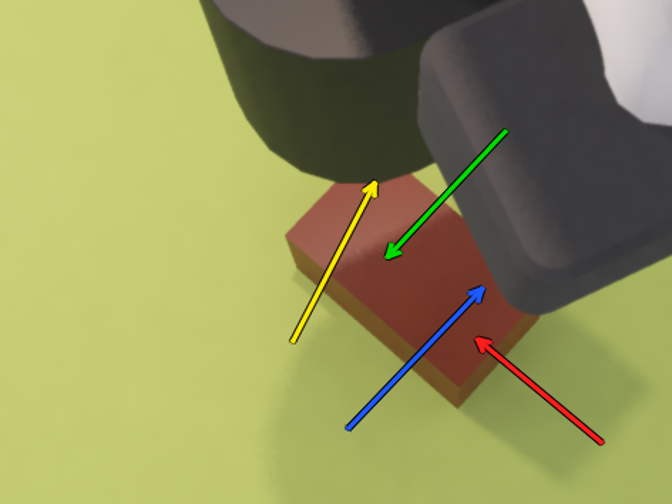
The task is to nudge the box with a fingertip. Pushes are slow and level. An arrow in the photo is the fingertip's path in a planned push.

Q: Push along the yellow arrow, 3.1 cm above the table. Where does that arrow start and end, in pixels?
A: From [292, 341] to [374, 183]

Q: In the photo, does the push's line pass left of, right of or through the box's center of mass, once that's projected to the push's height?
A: Left of it

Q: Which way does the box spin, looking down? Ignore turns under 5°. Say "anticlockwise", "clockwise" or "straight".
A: clockwise
